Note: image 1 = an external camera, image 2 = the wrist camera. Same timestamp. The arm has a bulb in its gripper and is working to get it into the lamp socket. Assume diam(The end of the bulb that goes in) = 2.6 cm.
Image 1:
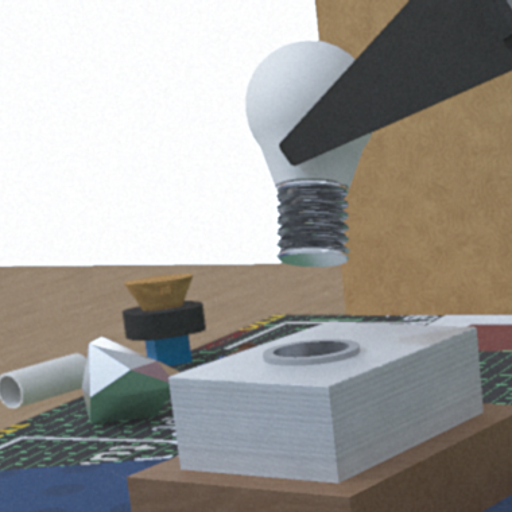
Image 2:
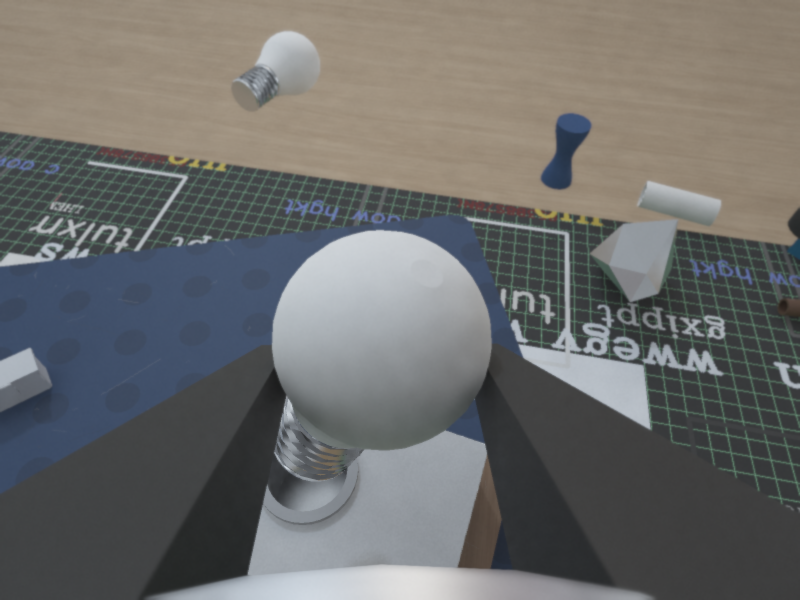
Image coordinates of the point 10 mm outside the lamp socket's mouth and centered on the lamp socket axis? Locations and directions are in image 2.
[303, 458]
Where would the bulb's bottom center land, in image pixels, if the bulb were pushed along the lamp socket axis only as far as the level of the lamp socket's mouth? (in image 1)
[322, 345]
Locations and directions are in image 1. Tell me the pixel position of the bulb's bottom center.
[313, 260]
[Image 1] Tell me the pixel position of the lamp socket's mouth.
[311, 349]
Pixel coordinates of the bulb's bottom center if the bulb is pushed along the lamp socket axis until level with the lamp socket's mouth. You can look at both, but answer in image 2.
[323, 477]
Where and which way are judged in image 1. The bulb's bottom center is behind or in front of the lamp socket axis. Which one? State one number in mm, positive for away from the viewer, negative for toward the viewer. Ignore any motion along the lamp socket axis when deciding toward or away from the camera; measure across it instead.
4.7
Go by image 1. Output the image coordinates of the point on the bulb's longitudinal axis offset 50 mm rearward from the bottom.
[311, 121]
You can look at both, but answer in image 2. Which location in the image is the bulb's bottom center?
[314, 439]
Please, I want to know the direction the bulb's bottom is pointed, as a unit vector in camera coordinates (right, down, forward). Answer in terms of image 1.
[0.03, 1.00, -0.08]
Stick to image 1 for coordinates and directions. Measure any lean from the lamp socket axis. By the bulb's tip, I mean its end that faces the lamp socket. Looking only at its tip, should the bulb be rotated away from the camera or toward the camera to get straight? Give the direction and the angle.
Away from the camera, 20°
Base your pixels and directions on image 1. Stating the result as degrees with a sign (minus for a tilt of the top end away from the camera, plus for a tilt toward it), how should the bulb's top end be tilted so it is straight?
+20°
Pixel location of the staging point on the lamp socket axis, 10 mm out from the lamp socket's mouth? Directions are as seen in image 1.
[308, 321]
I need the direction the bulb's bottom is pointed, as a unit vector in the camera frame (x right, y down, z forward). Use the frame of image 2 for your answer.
[-0.38, 0.58, 0.72]
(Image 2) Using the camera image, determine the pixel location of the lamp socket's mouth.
[307, 469]
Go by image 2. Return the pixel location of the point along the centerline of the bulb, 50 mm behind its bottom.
[374, 350]
